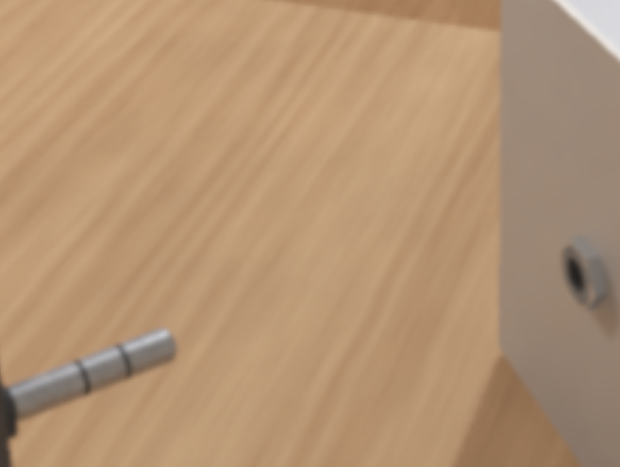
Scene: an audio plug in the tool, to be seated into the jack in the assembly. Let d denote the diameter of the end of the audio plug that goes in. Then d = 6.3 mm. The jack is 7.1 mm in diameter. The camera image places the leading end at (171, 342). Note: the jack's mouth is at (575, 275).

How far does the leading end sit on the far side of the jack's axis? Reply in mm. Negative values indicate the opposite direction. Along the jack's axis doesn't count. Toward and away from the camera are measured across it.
1.2
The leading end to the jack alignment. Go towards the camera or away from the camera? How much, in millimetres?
1.2 mm towards
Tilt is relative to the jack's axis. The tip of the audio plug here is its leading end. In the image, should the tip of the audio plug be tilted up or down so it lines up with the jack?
down
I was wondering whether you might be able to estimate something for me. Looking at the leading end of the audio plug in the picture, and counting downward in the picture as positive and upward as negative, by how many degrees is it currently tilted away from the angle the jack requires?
-5.4°
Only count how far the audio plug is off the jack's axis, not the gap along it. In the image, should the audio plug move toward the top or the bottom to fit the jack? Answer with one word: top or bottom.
bottom
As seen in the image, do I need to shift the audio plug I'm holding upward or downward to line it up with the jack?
downward
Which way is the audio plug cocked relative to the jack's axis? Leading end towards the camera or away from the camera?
Away
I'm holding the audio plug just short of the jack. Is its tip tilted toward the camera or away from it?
Away from the camera.
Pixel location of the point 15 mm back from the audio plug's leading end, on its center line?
(91, 373)
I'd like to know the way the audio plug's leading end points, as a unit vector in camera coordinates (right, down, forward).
[0.80, -0.24, 0.56]
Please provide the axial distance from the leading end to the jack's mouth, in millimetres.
77.2
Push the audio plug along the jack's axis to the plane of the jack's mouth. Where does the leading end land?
(560, 232)
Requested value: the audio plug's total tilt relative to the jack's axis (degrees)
13.1
